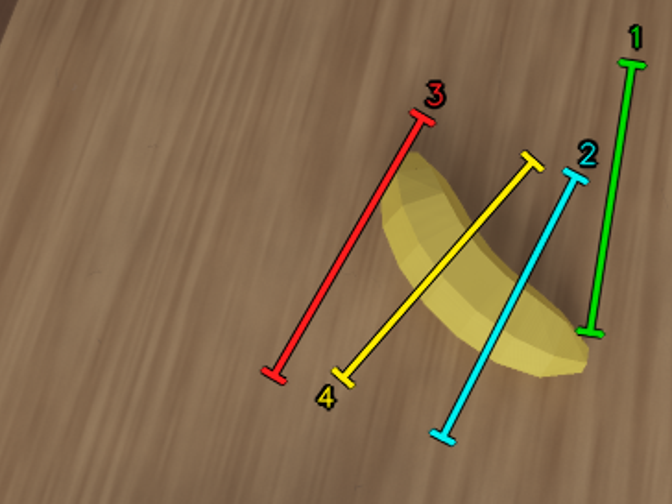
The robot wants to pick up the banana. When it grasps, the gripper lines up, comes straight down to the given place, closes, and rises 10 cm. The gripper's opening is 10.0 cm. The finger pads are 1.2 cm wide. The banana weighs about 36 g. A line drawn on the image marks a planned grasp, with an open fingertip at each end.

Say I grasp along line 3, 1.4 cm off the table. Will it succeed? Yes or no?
No
